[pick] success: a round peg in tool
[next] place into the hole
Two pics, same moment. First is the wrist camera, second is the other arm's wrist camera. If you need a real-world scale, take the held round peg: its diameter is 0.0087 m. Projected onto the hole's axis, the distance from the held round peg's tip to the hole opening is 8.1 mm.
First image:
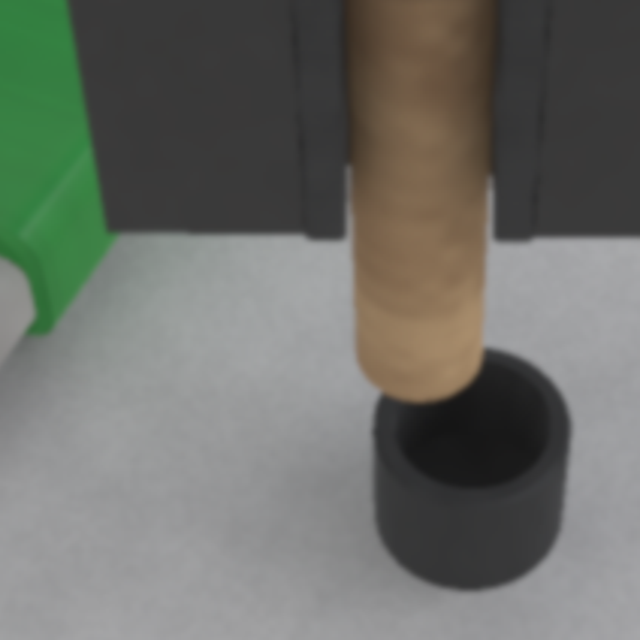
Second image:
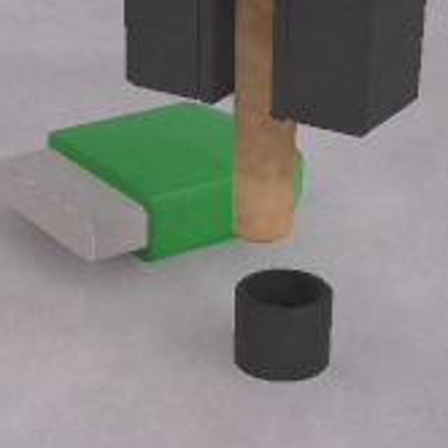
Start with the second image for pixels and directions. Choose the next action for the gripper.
Shift the round peg 3.4 mm right and 1.8 mm toward the camera. Then slide it straight in.
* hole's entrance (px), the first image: (472, 422)
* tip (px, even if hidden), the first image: (418, 355)
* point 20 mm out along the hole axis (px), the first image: (479, 245)
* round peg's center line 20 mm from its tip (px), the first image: (420, 161)
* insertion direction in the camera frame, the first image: [-0.05, 0.61, 0.79]
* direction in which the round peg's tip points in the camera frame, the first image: [-0.05, 0.61, 0.79]
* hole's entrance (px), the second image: (284, 289)
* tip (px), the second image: (262, 232)
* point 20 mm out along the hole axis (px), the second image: (288, 159)
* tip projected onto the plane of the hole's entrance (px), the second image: (260, 282)
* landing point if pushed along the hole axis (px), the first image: (418, 423)
